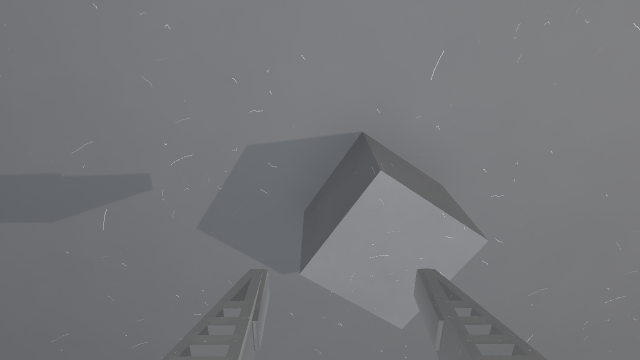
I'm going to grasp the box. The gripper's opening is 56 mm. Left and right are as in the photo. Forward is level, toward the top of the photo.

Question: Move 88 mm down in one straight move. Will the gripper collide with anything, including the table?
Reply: Yes.

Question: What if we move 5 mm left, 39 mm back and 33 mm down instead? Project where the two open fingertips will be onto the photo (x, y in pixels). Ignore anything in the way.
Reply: (271, 302) and (380, 302)

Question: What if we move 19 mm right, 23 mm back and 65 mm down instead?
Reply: (317, 242) and (413, 242)

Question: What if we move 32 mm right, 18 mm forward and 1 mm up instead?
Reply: (353, 243) and (506, 243)

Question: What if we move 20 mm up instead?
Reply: (261, 321) and (430, 320)
